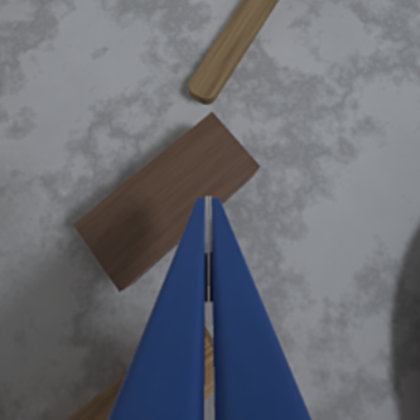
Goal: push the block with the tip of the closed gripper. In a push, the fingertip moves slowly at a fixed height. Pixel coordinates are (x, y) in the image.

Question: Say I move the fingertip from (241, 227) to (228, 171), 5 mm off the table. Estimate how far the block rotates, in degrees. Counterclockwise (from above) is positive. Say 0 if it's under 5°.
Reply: 19
